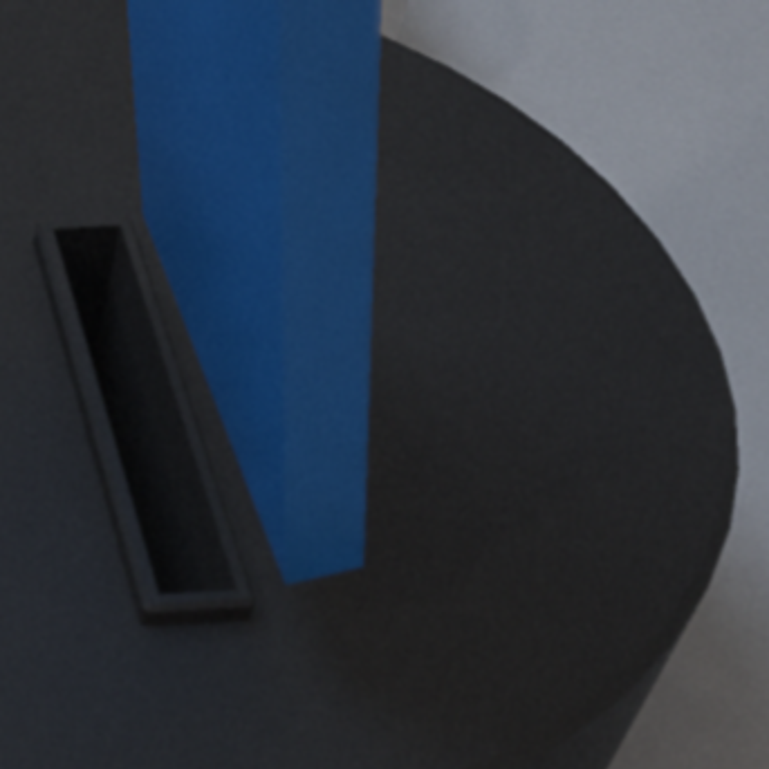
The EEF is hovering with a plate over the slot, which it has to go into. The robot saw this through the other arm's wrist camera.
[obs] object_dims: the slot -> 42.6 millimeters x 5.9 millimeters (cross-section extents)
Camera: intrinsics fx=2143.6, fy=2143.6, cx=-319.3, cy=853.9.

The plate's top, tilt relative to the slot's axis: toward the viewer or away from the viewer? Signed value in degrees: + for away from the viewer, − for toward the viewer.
-4.5
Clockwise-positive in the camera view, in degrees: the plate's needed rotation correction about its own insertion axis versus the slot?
1.6°
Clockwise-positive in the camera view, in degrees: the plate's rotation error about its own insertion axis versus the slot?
-1.6°
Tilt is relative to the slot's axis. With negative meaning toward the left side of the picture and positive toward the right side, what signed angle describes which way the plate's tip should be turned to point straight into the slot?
-12.5°
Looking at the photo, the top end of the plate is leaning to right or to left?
left
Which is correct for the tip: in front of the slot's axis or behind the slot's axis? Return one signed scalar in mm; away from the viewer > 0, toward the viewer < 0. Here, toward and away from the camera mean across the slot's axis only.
-3
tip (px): (244,378)
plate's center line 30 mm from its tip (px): (234,33)
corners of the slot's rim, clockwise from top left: (52,228), (120,224), (237,590), (158,595)
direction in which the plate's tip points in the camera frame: [0.23, 0.57, 0.79]
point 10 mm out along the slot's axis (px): (160,295)
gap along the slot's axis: 6 mm
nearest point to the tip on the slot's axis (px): (151,335)
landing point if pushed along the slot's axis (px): (227,438)
